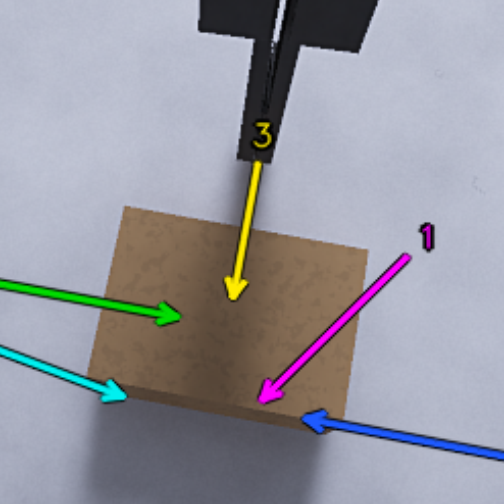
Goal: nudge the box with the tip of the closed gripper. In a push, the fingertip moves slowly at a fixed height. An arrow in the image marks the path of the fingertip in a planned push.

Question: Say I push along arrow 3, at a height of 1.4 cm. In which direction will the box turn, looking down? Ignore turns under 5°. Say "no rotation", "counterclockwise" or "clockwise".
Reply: no rotation
